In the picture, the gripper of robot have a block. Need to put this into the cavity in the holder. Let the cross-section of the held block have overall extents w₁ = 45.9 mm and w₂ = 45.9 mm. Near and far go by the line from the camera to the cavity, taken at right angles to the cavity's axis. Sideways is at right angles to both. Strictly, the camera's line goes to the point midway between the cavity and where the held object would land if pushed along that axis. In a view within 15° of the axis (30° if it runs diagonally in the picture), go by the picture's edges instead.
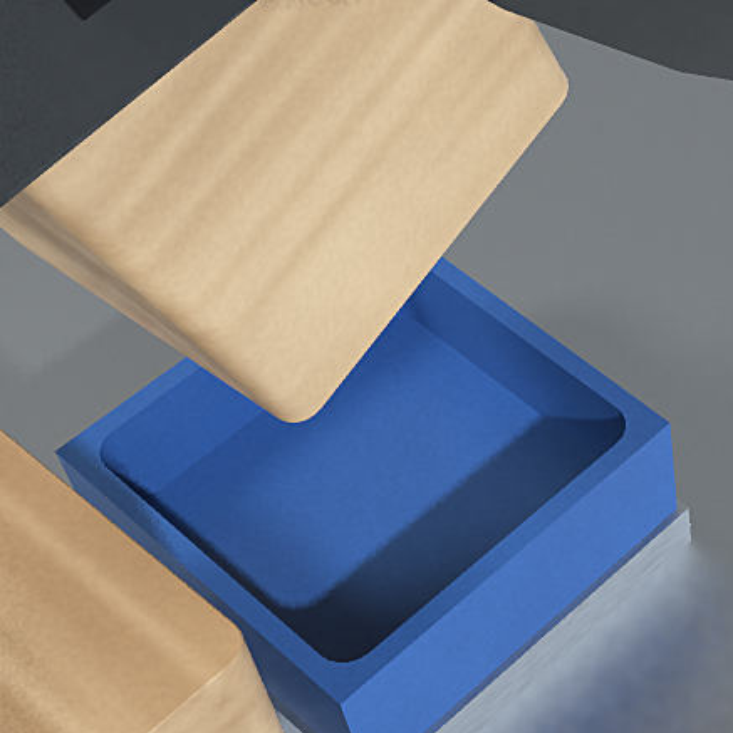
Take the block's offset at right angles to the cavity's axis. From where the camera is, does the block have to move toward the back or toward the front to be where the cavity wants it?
front
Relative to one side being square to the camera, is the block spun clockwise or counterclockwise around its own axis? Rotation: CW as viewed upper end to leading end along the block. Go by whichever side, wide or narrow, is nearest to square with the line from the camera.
Counterclockwise
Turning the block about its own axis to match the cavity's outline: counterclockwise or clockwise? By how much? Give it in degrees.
Clockwise, 4.2°
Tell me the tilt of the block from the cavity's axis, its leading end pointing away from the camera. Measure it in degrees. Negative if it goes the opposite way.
8.7
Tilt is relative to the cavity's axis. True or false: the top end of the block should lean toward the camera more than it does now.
False
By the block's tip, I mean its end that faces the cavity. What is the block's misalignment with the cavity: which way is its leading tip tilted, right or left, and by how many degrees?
Right, 16.2 degrees
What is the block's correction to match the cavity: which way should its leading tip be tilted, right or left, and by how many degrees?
Left, 16.2 degrees
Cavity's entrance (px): [364, 437]
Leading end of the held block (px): [286, 158]
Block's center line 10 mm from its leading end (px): [242, 106]
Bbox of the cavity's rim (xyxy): [86, 235, 639, 675]
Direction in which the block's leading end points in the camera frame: [0.21, 0.38, 0.90]
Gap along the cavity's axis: 44 mm
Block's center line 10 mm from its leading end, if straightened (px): [266, 87]
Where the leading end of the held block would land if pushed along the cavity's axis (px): [361, 416]
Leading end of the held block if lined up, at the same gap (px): [289, 180]
